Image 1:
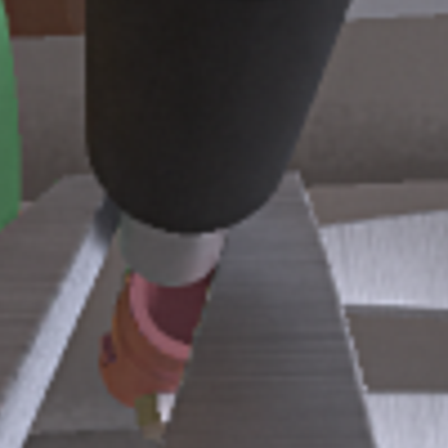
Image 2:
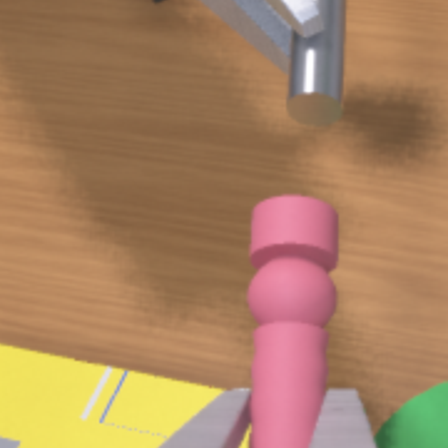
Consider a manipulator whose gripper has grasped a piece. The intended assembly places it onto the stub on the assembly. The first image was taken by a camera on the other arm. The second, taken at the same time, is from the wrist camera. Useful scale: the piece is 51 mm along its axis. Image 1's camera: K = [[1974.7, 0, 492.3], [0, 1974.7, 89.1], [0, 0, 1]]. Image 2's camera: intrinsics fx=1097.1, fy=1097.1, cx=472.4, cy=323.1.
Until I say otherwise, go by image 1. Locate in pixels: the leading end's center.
(196, 294)
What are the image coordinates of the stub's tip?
(172, 233)
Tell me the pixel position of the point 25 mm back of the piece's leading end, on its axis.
(168, 332)
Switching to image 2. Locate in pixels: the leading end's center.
(295, 214)
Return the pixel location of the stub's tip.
(314, 109)
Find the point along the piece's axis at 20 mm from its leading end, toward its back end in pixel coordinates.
(291, 321)
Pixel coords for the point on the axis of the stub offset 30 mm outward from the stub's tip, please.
(307, 248)
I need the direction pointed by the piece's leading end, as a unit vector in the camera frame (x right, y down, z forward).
[-0.02, -0.93, 0.36]
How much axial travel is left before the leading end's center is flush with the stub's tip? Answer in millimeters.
25.1 mm
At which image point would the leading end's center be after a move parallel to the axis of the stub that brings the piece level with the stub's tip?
(302, 98)
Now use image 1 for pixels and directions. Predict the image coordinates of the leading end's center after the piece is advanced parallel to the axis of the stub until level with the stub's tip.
(209, 247)
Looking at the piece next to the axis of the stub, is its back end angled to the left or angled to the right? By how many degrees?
5 degrees left
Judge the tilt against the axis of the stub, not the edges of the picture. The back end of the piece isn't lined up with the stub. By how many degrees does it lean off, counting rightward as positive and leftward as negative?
-5°
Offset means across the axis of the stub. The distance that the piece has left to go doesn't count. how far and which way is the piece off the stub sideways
3.6 mm right
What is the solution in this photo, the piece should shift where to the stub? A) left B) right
A
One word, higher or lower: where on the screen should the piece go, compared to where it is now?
higher
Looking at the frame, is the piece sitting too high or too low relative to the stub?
Too low
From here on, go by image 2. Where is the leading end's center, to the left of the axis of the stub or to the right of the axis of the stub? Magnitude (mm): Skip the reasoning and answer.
2.3 mm left
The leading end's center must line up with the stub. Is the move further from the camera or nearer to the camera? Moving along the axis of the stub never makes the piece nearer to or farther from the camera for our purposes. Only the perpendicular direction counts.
Further
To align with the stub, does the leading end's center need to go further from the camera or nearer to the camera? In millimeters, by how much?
3.1 mm further
